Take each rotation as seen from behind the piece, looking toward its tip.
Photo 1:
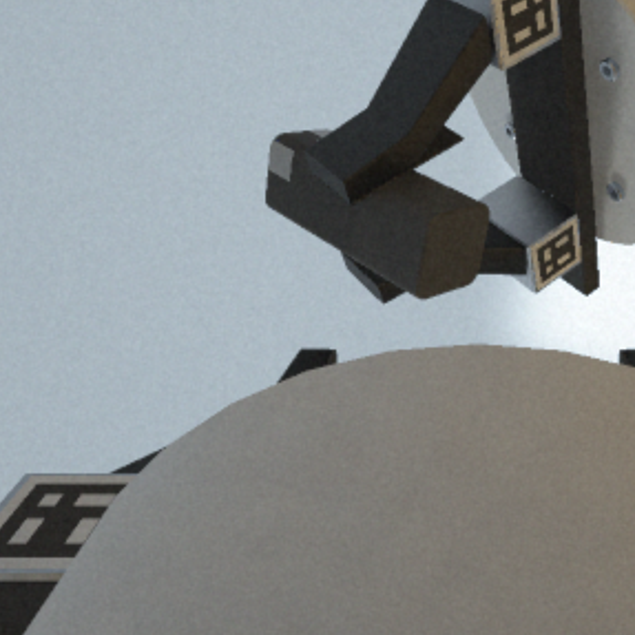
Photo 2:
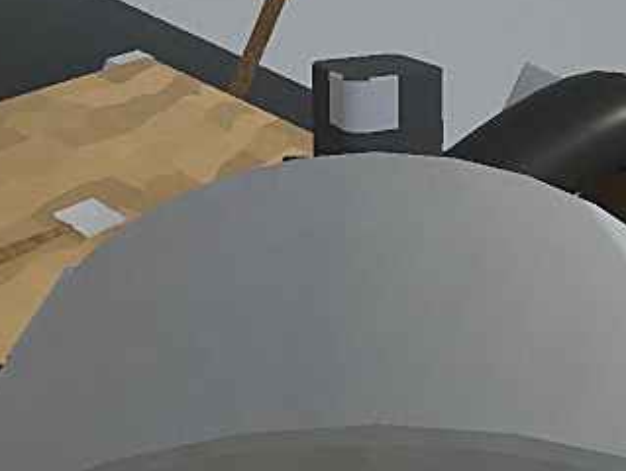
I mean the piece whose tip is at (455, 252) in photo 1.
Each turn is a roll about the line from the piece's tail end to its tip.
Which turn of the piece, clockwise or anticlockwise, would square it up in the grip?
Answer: clockwise

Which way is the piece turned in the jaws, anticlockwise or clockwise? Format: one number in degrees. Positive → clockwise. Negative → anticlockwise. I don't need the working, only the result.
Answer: -27.6
